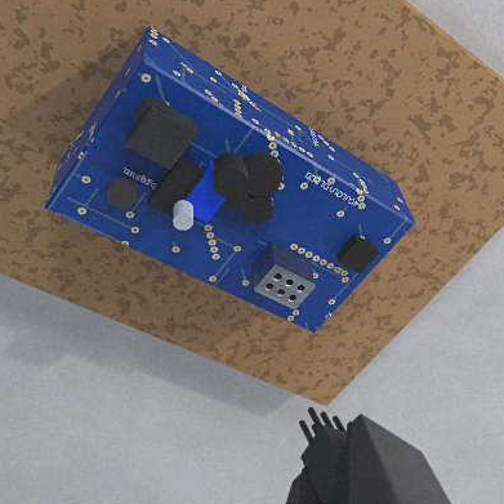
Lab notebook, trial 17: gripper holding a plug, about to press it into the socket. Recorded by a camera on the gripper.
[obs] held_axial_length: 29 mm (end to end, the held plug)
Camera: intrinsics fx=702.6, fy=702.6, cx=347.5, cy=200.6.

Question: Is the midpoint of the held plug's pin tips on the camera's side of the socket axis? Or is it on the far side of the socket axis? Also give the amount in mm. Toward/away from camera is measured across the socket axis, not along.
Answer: Far side, 9.6 mm
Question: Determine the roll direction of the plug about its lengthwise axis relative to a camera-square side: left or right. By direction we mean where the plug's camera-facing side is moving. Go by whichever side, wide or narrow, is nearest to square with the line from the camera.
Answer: Left
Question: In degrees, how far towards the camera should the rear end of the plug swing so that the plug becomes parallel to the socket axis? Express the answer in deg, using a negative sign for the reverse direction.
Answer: -7.3
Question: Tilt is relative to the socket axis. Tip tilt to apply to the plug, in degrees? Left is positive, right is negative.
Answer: -12.7°
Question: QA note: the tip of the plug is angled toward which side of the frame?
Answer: Left
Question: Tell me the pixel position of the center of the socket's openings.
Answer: (285, 287)
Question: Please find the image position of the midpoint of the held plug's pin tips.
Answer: (318, 420)
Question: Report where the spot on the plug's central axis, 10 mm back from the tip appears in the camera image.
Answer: (342, 463)
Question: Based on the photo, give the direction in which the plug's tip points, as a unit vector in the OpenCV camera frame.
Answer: [-0.38, -0.37, 0.85]
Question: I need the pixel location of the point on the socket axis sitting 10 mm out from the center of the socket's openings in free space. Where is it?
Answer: (291, 325)
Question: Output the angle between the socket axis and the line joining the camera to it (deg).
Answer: 39.7 deg
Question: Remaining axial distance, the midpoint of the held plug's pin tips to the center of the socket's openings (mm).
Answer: 22.2 mm
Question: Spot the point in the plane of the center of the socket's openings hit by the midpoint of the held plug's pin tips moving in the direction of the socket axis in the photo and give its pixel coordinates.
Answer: (300, 325)
